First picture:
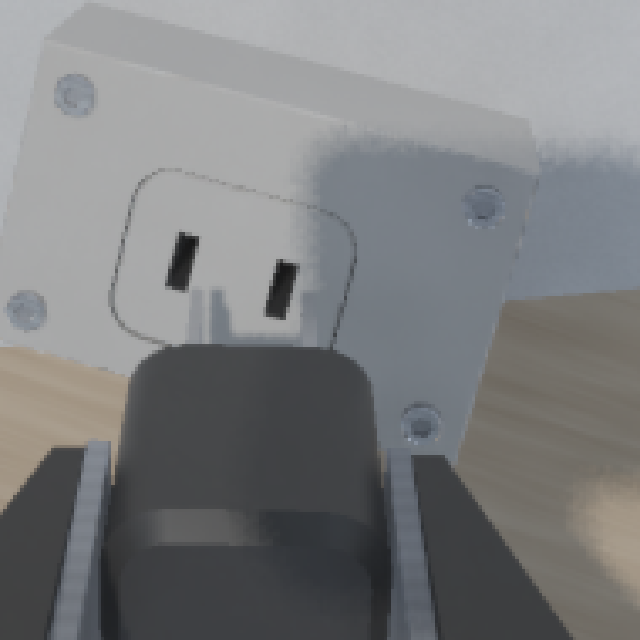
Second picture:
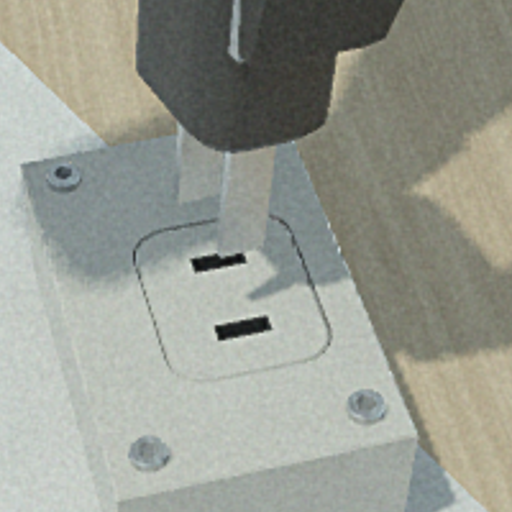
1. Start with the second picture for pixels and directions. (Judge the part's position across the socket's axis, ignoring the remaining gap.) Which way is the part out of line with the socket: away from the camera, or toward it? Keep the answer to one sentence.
It is out of line away from the camera.

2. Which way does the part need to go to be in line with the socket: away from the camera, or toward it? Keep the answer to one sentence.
It needs to go toward the camera.

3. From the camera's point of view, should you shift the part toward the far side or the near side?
The near side

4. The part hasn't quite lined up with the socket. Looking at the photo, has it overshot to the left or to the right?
It has overshot to the left.

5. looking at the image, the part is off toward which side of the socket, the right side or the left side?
the left side

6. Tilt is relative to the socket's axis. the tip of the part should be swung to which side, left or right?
right

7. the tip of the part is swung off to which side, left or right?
left

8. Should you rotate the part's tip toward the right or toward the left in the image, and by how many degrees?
Toward the right, 4°

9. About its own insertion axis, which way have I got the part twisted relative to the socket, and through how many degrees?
Counterclockwise, through 12 degrees.

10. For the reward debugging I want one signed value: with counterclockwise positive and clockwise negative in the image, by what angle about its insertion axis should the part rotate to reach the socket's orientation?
-12°

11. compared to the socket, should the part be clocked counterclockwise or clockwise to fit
clockwise

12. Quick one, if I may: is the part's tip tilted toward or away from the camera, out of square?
Toward

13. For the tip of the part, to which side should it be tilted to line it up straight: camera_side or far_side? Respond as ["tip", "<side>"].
["tip", "far_side"]

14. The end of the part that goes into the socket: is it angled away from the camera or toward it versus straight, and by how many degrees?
Toward the camera, 10°
